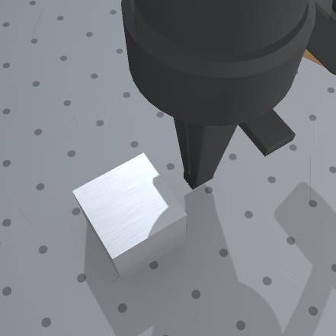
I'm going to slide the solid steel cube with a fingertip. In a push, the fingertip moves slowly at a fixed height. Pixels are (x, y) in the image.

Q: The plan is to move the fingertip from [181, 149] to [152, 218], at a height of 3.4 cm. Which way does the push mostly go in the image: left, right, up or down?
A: down

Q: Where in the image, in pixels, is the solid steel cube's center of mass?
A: [132, 218]

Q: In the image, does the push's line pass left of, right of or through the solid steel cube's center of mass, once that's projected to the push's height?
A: Right of it

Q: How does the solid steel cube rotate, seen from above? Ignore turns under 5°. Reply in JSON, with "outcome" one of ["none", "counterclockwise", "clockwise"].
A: {"outcome": "clockwise"}
